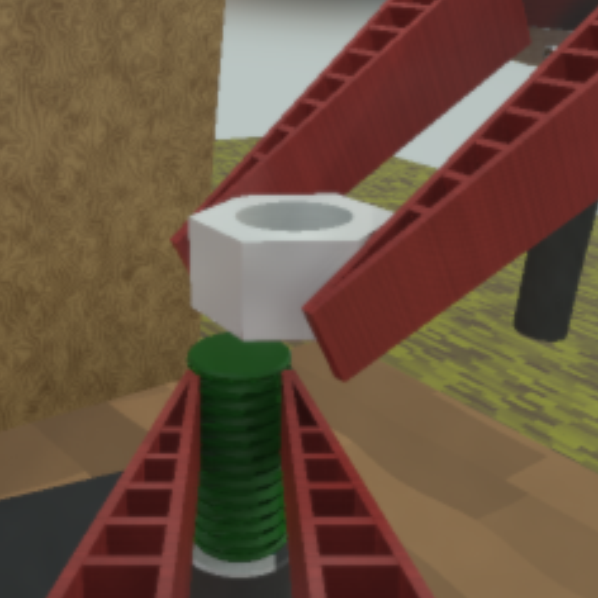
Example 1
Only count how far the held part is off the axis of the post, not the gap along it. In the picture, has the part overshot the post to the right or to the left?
It has overshot to the right.

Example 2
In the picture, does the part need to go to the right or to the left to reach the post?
It needs to go to the left.

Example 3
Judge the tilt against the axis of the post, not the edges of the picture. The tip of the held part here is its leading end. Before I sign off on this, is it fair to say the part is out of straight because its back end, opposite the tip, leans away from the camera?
Yes
